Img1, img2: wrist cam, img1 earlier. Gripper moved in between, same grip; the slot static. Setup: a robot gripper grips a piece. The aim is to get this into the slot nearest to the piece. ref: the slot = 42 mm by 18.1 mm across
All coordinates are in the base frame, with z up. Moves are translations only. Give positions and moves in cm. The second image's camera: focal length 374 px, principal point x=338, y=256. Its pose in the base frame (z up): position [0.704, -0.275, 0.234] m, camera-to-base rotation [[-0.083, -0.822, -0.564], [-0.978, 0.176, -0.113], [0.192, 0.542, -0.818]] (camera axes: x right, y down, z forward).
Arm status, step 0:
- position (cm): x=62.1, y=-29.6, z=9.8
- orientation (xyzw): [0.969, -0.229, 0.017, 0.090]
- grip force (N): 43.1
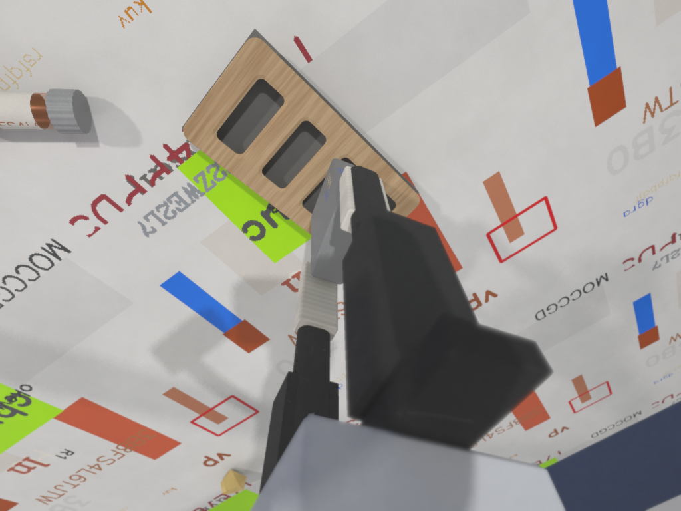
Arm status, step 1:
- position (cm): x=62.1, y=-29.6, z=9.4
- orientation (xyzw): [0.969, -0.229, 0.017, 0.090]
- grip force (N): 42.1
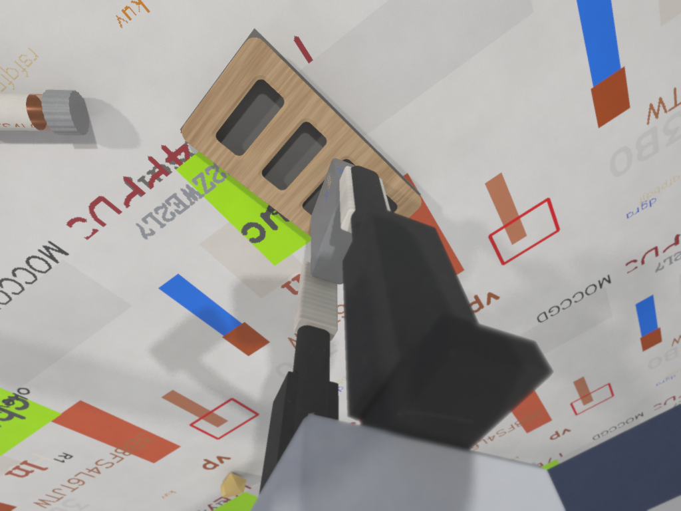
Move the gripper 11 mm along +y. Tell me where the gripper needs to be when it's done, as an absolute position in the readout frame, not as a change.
x=62.1, y=-28.5, z=9.4
